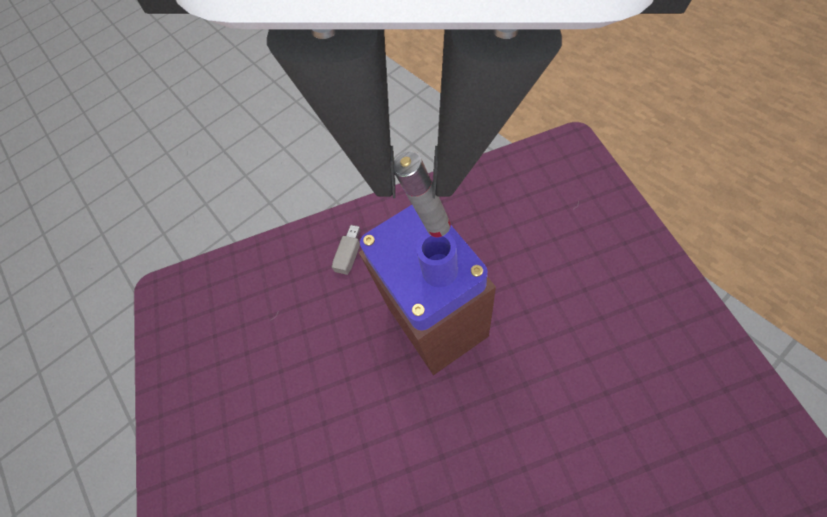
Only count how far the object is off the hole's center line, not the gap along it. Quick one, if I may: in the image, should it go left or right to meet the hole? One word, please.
left
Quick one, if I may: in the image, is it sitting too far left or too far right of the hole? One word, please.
right
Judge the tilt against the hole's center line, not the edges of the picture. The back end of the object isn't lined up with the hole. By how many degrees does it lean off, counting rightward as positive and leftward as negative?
-10°
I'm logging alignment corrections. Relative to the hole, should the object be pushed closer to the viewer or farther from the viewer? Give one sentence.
It should be pushed closer to the viewer.
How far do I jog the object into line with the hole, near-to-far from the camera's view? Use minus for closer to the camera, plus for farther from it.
-3.3 mm
